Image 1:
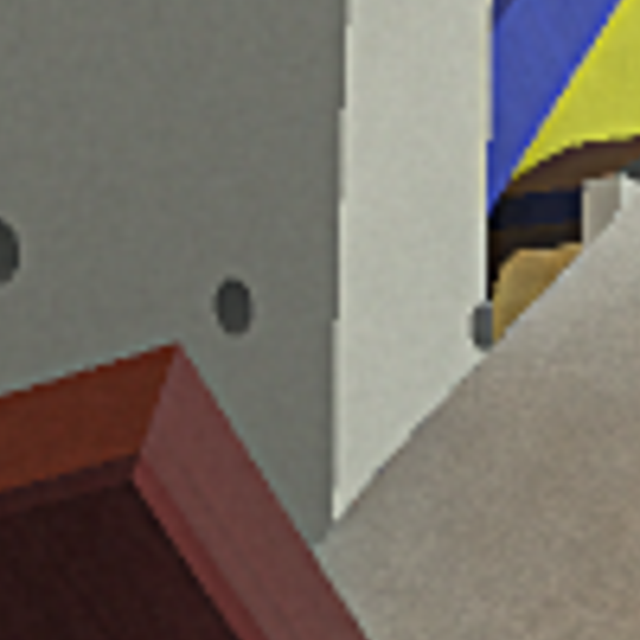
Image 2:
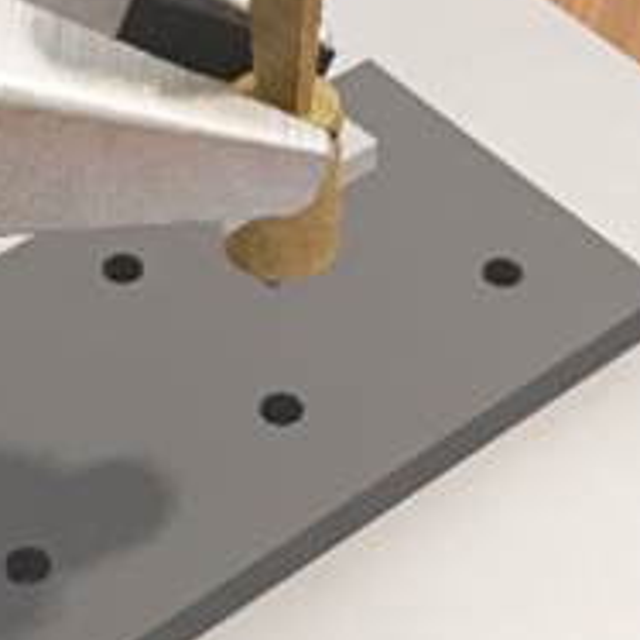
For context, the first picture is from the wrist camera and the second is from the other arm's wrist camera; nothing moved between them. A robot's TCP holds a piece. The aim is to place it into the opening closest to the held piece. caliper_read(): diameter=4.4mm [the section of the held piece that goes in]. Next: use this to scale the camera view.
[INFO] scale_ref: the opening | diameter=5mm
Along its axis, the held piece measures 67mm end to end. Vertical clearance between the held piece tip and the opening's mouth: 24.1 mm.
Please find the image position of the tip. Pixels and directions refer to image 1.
(485, 328)
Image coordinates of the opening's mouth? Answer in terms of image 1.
(234, 306)
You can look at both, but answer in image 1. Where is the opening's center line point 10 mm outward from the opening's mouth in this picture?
(328, 297)
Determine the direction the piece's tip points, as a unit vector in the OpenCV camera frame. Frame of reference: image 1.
[-0.89, 0.09, 0.45]
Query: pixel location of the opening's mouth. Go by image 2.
(281, 409)
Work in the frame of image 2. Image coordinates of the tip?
(280, 275)
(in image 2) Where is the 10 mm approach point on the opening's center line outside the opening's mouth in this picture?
(285, 346)
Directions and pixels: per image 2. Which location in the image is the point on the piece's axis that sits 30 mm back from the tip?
(283, 43)
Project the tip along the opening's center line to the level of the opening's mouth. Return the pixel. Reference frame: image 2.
(270, 433)
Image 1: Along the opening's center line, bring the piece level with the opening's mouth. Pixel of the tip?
(248, 348)
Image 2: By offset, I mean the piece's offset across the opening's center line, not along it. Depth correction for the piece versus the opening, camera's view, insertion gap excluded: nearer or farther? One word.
farther
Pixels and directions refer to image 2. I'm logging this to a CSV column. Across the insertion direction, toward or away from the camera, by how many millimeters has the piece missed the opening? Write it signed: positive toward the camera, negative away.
3.7
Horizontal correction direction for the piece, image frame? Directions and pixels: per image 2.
right
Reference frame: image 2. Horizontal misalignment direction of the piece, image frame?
left
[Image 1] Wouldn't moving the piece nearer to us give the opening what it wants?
Yes
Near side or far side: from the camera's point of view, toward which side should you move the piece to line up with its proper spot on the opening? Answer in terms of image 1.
Near side
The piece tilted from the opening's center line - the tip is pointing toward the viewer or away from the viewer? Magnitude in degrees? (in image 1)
Can't tell exactly from this view: probably between 24 degrees toward and 6 degrees away. I'd look again from closer, or from another side.
